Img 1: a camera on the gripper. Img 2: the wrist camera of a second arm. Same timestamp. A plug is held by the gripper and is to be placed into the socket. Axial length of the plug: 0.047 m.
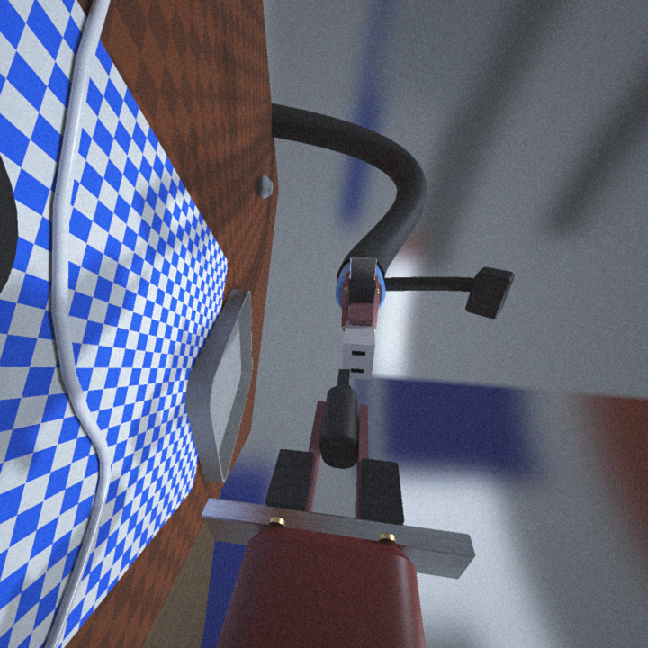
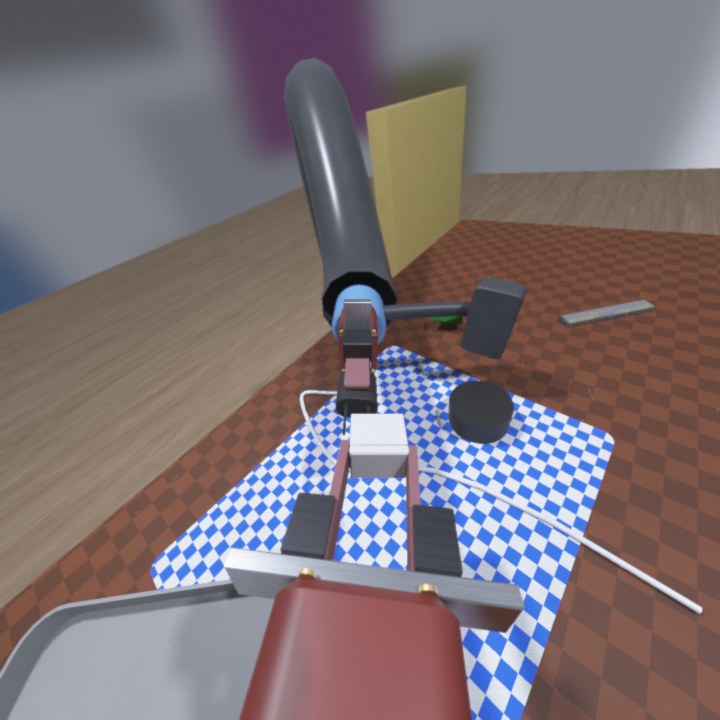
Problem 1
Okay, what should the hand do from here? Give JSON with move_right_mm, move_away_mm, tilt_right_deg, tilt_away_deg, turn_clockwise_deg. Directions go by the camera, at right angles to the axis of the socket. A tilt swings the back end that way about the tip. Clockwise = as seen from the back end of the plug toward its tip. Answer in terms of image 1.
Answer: {"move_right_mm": 6.6, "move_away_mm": -10.5, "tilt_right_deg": 0, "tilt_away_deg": 0, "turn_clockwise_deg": 5}

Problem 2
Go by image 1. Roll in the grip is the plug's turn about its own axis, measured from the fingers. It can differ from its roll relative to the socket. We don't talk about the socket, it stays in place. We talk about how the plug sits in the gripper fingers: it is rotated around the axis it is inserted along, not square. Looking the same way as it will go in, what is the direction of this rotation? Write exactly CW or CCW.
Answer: CCW

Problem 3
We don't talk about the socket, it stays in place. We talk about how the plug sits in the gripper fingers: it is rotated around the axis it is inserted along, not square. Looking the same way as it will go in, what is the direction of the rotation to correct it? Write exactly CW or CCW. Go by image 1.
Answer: CW

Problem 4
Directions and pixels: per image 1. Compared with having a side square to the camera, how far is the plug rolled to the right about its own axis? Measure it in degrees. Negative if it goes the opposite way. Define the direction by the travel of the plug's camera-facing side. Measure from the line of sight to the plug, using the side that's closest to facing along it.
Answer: -7
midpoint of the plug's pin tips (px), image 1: x=345, y=378
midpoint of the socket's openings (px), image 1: x=357, y=362
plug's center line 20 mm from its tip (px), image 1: x=342, y=404
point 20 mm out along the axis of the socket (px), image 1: x=356, y=387
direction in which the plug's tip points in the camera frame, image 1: [0.13, -0.52, 0.84]
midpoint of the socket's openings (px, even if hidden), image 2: x=376, y=426
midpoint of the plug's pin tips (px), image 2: x=356, y=432
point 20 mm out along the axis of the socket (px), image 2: x=375, y=400
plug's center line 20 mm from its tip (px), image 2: x=356, y=406
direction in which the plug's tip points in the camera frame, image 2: [-0.01, 0.54, -0.84]
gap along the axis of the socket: 2 mm
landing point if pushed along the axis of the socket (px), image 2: x=356, y=435
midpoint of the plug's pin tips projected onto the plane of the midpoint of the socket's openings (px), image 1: x=345, y=375
